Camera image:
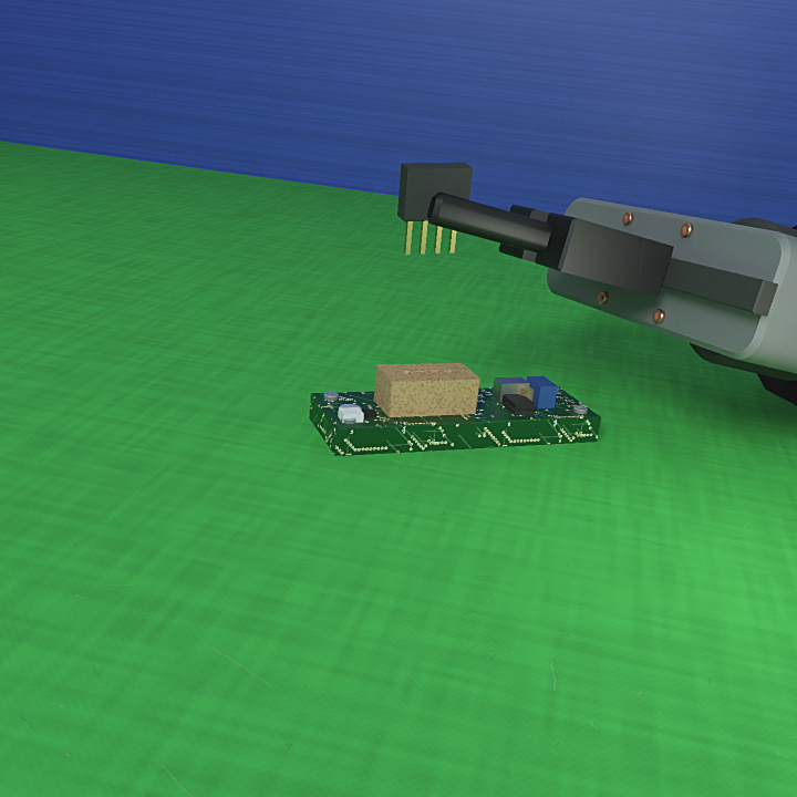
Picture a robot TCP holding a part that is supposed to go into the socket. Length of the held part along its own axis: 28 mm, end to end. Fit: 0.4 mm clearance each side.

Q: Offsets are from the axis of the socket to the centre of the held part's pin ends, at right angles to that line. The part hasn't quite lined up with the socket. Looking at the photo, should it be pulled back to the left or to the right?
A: It should be pulled back to the right.

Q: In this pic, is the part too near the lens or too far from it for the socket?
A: Too near

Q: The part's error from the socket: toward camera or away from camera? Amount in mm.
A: Toward camera, 2 mm.

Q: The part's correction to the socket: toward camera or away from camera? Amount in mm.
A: Away from camera, 2 mm.

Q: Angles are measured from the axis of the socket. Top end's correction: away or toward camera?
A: away

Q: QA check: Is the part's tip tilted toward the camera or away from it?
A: The tip is tilted 7° away from the camera.

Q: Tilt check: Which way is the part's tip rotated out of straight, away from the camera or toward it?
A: The tip is rotated 7° away from the camera.
